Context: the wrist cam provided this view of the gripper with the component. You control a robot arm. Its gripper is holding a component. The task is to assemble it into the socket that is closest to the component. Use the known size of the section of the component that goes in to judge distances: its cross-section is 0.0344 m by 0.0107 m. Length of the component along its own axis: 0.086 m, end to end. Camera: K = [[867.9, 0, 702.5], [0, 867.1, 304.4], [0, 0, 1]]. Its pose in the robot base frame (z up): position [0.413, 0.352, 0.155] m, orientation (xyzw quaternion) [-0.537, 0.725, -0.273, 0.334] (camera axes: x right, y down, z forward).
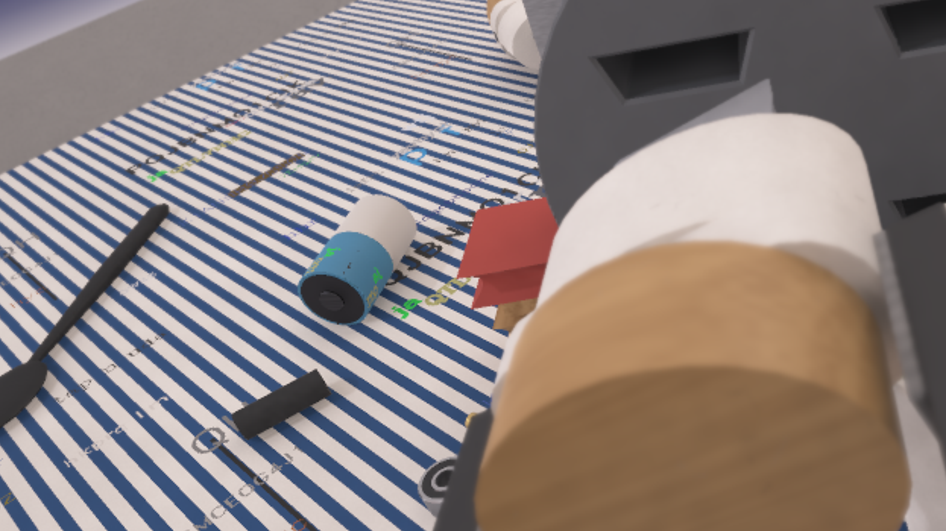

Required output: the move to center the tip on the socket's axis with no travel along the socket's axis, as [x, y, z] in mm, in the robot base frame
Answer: [1.6, 6.8, 0.2]

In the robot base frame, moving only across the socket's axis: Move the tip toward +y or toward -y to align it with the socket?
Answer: +y

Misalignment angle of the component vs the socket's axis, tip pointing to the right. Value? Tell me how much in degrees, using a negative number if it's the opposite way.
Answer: 0

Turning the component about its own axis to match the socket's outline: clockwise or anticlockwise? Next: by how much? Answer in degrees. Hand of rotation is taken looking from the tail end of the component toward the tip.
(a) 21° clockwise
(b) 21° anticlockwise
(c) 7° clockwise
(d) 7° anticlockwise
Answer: a

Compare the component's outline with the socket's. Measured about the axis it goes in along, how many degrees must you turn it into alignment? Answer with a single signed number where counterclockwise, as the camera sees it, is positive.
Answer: -21 degrees

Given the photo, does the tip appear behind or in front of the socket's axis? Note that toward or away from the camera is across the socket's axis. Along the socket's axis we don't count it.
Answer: in front

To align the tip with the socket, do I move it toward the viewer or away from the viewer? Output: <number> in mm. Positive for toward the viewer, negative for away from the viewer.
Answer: -2

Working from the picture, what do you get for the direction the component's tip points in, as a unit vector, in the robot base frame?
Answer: [0.97, -0.22, 0.00]
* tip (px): (704, 141)
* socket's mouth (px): (676, 69)
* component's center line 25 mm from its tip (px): (701, 214)
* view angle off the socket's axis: 25°
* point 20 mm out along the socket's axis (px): (672, 112)
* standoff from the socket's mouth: 34 mm
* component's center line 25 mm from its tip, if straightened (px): (701, 214)
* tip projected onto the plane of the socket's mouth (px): (707, 65)
